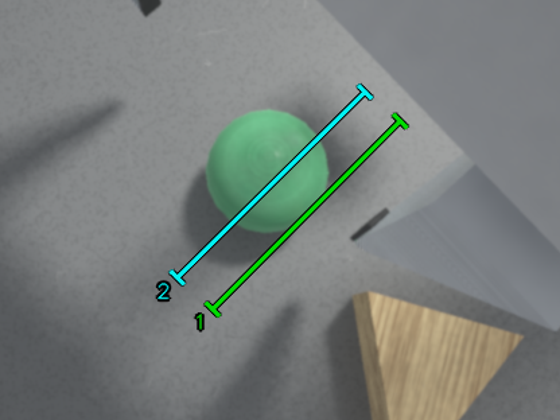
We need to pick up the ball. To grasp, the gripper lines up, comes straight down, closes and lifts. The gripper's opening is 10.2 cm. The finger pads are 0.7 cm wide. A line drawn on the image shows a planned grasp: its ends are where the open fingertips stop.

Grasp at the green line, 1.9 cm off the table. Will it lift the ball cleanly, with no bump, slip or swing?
No
